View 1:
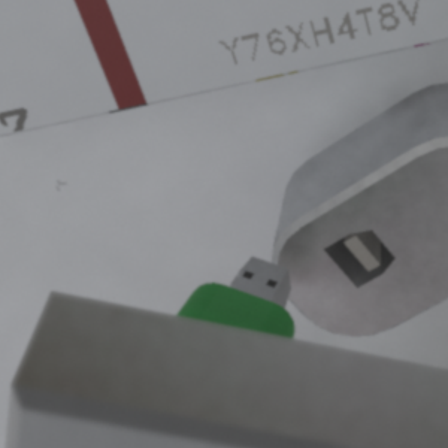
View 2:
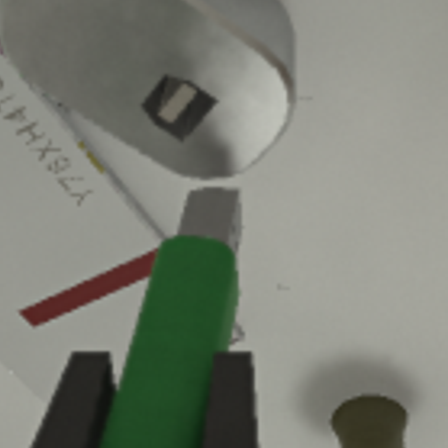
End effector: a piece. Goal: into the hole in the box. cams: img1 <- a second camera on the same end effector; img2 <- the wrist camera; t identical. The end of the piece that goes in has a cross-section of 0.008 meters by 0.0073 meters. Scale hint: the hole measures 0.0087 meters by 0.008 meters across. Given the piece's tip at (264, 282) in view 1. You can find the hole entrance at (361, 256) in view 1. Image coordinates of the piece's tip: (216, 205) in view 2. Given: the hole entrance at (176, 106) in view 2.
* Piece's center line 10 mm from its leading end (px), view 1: (245, 315)
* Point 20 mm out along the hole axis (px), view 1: (357, 343)
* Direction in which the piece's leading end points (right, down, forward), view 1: [0.20, -0.37, 0.91]
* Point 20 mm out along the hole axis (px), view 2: (158, 189)
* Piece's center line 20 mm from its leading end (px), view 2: (188, 319)
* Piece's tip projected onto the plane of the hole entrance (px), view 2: (218, 184)
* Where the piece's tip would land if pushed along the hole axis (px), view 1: (268, 262)
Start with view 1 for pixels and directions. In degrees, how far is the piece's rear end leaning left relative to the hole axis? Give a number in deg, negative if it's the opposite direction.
+9
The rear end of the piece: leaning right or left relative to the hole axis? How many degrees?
Left, 9°
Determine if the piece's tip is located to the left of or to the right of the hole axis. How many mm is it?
Left, 13.8 mm
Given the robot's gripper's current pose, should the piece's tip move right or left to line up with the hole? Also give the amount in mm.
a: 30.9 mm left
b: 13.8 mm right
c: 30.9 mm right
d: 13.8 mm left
b
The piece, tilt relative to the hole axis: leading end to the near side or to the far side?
Far side
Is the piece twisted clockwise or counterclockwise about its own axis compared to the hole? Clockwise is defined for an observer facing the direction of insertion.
Counterclockwise
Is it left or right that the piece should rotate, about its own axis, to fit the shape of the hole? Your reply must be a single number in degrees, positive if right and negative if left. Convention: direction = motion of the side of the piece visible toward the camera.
+39
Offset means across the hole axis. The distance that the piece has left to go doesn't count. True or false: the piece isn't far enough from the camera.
False
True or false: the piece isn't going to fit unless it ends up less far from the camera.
True
